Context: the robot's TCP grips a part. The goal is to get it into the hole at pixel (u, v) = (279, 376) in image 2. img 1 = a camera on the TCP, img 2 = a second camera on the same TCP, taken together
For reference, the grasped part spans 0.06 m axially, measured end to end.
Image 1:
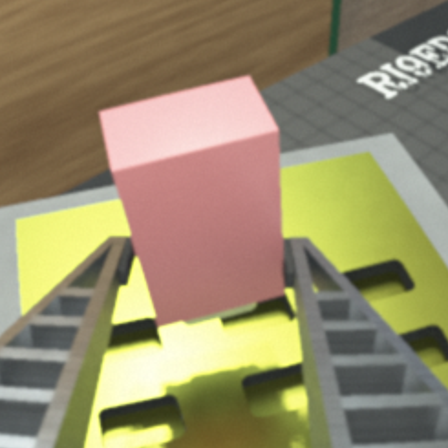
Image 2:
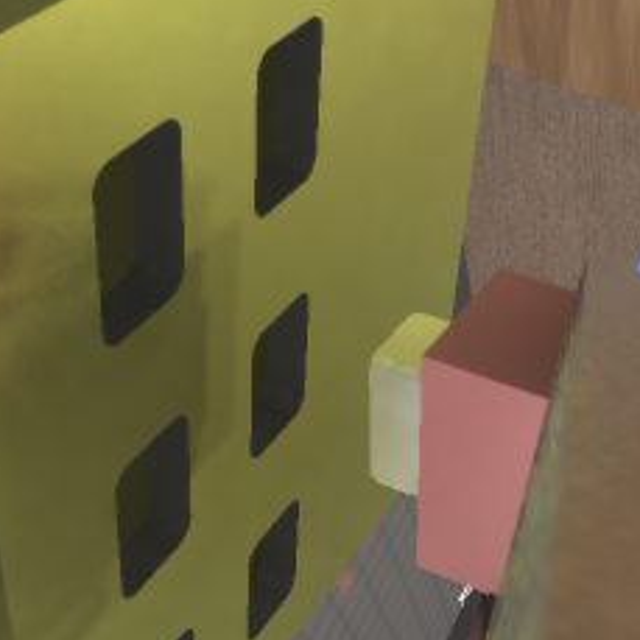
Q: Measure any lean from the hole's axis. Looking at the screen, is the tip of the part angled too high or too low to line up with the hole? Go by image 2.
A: Too low
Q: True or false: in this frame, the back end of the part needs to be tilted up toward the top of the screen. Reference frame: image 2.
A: False
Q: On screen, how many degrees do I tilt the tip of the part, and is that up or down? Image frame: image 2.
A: 2.4°, up
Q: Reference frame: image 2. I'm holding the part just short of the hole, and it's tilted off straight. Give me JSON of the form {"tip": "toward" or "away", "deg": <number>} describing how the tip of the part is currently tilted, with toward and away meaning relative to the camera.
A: {"tip": "away", "deg": 4.5}
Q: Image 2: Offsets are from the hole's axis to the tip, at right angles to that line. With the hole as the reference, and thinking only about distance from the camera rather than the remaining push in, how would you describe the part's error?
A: Closer to the camera than the target
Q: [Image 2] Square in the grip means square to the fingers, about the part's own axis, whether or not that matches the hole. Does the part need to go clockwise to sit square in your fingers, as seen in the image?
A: Yes
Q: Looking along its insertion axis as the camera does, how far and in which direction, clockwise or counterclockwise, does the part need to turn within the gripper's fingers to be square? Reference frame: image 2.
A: It needs to turn 15.7° clockwise in the fingers.
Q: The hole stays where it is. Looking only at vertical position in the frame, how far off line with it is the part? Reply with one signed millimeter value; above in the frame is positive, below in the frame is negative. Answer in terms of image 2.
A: +3.1 mm
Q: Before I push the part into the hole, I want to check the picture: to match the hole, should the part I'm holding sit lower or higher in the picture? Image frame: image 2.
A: lower
